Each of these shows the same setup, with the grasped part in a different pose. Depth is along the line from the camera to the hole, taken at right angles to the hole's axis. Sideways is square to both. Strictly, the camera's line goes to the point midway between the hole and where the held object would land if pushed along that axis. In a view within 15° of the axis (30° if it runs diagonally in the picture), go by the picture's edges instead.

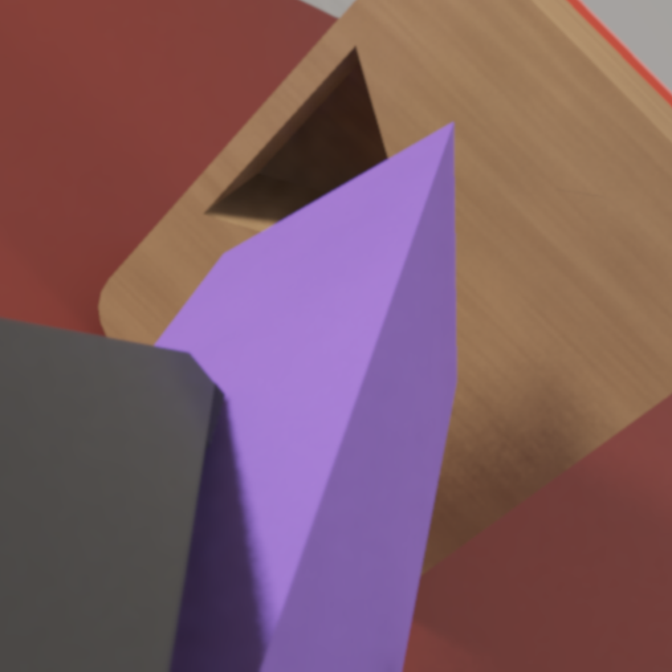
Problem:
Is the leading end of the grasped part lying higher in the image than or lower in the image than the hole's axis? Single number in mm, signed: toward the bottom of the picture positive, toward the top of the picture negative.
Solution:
4.7
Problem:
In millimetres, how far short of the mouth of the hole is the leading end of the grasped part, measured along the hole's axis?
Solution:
25.5 mm

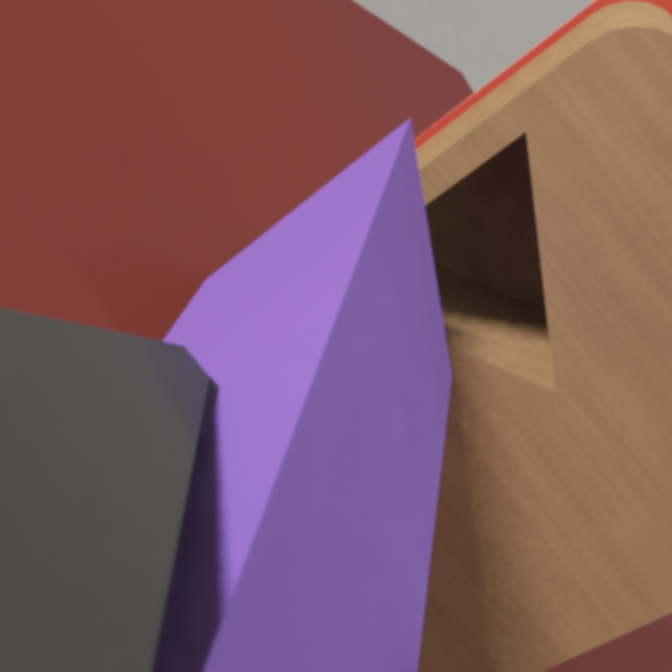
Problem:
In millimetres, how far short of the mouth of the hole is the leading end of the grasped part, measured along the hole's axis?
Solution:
8.4 mm

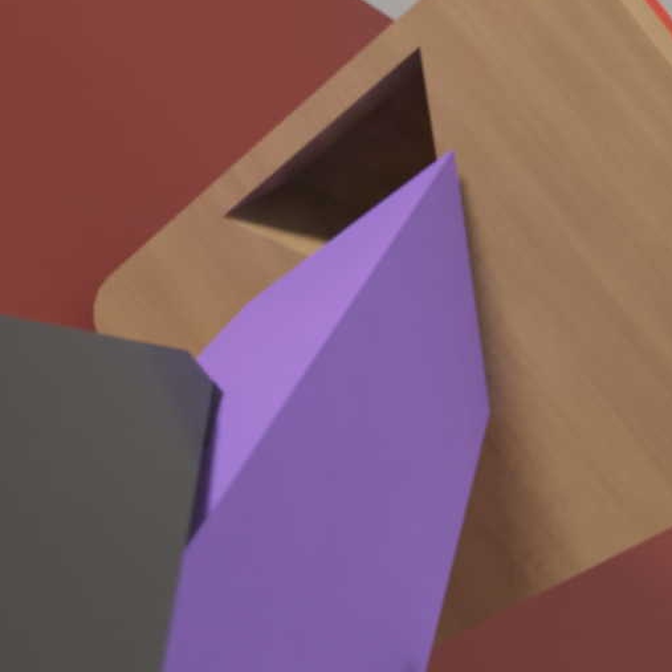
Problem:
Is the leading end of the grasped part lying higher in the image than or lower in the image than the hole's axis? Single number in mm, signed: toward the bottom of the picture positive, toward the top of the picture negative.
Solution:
14.1
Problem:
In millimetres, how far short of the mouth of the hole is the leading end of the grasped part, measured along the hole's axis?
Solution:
2.1 mm

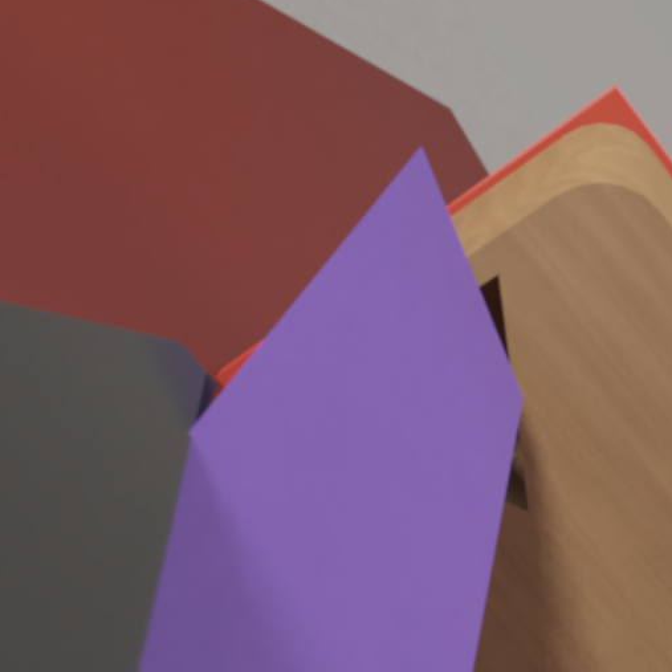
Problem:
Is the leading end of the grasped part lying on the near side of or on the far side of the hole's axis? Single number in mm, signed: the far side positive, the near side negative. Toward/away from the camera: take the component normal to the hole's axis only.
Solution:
-17.6
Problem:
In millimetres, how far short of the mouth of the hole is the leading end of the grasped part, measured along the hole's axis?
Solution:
6.7 mm

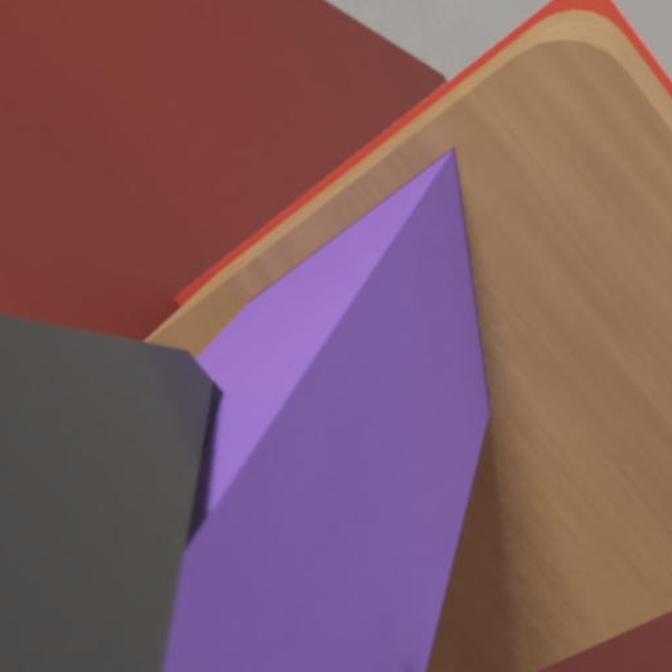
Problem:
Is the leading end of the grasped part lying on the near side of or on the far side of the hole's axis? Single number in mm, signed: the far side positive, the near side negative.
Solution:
0.0
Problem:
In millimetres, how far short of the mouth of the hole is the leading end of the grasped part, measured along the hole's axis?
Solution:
0.1 mm

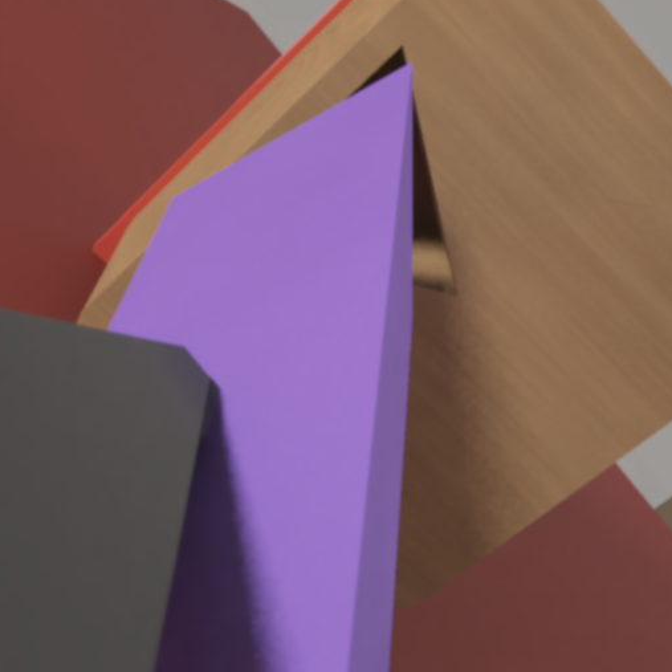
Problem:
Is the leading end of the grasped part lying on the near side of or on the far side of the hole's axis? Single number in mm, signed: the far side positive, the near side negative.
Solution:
-2.9
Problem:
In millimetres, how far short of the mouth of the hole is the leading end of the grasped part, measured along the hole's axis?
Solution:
10.0 mm

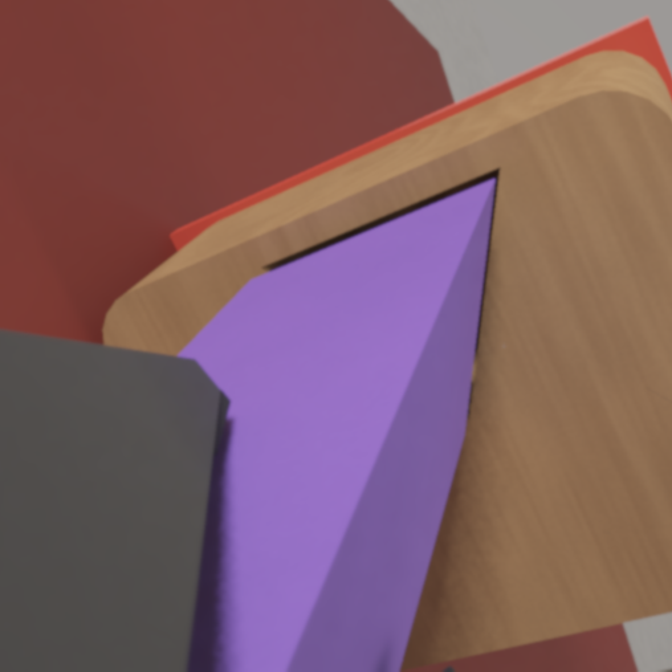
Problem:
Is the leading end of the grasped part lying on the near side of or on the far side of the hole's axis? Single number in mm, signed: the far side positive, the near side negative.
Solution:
0.1
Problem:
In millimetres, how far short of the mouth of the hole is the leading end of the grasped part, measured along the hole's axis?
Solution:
5.9 mm

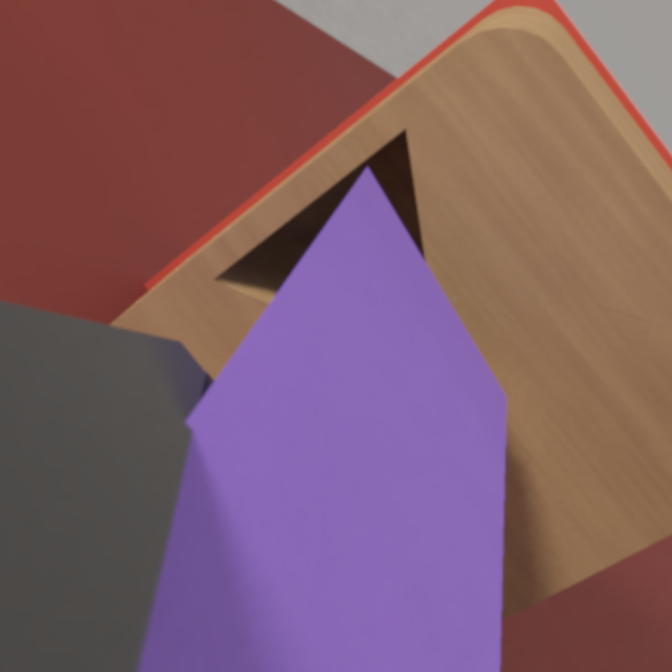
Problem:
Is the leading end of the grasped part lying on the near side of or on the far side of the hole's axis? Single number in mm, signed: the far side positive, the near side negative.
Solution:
2.5
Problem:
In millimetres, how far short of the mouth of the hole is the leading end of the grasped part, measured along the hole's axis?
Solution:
10.0 mm
